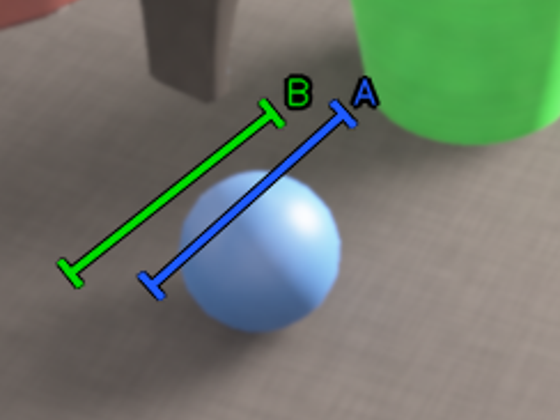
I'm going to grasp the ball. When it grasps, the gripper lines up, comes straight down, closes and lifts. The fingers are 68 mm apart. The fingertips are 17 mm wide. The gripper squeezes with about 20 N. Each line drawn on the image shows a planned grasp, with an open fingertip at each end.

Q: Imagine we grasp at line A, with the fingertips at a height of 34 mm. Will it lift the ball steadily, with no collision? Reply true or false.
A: false
